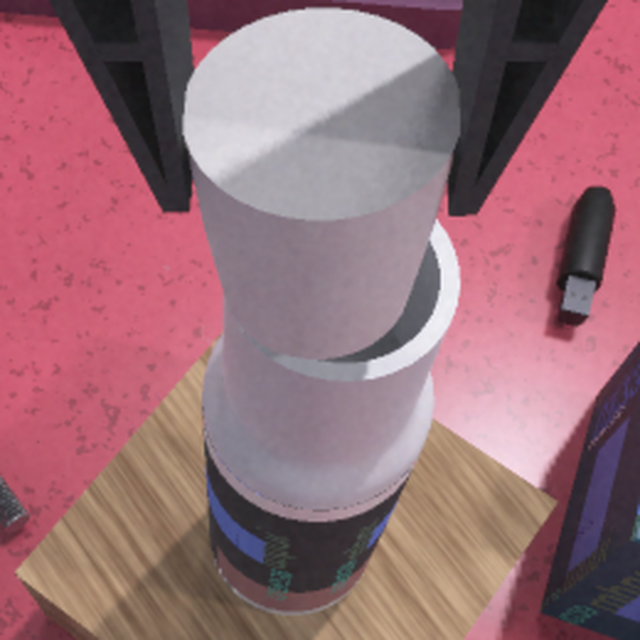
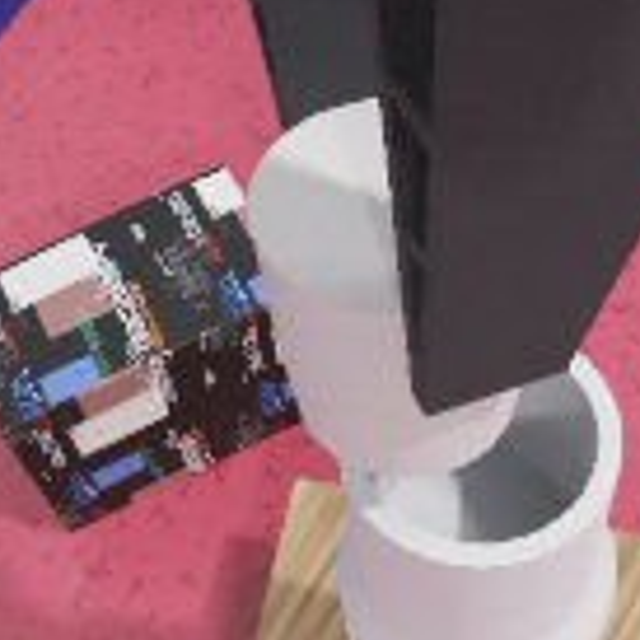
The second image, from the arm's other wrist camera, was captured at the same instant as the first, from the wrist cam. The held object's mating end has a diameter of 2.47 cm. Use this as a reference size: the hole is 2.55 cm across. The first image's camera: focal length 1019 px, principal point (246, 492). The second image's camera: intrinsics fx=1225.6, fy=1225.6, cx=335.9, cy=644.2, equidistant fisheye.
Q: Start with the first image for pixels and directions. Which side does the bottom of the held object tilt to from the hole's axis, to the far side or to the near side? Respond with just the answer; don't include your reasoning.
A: Near side

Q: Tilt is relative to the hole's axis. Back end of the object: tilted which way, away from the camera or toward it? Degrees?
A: Away from the camera, 4.0°

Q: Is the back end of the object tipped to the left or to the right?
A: left

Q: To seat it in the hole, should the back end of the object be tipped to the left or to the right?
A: right

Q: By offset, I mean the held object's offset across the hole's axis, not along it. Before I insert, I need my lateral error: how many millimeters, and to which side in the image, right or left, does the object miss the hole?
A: 2.9 mm, left

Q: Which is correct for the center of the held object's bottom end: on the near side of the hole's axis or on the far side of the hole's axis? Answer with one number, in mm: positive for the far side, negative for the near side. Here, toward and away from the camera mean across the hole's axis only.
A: -6.8

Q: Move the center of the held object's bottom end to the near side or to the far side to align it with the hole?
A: Far side

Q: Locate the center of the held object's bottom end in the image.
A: (316, 279)

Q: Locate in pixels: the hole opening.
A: (341, 273)

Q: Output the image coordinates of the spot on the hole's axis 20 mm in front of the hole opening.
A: (360, 174)

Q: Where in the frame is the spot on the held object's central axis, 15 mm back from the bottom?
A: (318, 192)

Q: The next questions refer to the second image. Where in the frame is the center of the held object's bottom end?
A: (406, 385)

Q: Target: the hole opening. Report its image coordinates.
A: (479, 434)

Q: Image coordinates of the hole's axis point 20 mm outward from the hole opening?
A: (481, 328)

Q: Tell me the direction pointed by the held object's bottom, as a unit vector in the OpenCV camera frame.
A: [0.05, 0.41, 0.91]

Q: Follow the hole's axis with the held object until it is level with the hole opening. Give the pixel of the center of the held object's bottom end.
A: (409, 428)

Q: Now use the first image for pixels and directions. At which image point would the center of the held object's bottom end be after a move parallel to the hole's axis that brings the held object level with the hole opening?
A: (310, 316)
